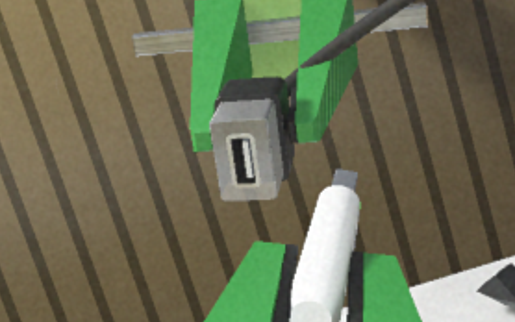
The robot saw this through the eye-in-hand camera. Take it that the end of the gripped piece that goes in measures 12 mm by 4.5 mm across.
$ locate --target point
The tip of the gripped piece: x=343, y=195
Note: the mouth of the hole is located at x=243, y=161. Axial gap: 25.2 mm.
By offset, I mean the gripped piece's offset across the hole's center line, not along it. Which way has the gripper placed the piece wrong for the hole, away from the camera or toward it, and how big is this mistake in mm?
Toward the camera, 11 mm.

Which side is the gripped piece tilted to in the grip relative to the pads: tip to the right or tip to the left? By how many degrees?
5 degrees right

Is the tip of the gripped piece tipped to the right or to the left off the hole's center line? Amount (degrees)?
3 degrees right

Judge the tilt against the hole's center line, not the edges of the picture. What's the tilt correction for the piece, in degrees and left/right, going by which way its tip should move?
3° left

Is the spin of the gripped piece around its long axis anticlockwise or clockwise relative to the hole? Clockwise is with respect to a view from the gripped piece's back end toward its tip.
Clockwise

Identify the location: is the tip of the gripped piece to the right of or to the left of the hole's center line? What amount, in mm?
24 mm right

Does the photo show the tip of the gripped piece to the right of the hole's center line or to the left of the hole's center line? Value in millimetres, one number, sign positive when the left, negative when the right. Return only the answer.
-24
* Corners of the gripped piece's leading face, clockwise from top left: x=336, y=168, x=358, y=171, x=351, y=222, x=329, y=218
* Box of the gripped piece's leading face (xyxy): [329, 168, 358, 222]
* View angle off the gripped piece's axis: 29 degrees
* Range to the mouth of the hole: 19.3 cm
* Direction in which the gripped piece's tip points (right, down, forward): [0.22, -0.37, 0.90]
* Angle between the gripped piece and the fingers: 5 degrees
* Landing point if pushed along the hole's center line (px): x=349, y=146
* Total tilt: 4 degrees
